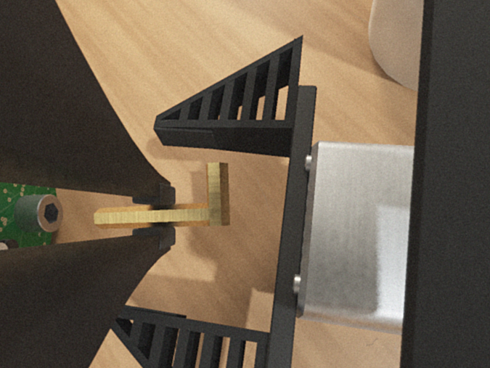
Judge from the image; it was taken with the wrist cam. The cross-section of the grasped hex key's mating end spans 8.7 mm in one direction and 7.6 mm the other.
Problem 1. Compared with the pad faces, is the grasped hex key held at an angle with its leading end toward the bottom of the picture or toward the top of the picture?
down

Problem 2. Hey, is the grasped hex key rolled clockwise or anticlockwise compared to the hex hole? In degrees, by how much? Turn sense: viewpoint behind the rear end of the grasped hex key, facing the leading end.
anticlockwise, 15°

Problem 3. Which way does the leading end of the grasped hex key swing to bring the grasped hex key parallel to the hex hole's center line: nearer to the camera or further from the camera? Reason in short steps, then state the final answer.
If it were straight, the grasped hex key would be seen about 58° from end-on
It's seen about 52° from end-on
Its rear end leans 58 - 52 = 6° nearer to the camera, so its leading end points further from the camera
Final answer: nearer

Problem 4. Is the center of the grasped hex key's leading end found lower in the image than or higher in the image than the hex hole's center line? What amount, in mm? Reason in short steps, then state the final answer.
Leading end at (99,218), hex hole at (51,213)
Gap along the axis ≈ 22.1 mm
Pushed straight in, it lands at (52,219)
Its miss has a component of 6.1 px toward the bottom of the picture
Scale that way ≈ 2.33 px/mm
Offset = 6.1 / 2.33 = 2.6 mm
Final answer: lower, 2.6 mm

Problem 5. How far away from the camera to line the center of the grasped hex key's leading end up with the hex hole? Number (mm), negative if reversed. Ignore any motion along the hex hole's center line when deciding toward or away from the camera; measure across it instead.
-0.8

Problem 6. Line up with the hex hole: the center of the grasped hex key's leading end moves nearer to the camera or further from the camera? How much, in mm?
nearer, 0.8 mm

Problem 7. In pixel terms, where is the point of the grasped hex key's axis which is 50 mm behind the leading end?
(211,214)

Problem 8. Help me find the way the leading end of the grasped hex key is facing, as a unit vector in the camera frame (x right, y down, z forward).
[-0.95, 0.04, 0.31]

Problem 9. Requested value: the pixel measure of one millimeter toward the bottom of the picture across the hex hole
2.3

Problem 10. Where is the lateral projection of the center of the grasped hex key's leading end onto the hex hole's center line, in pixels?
(97,212)
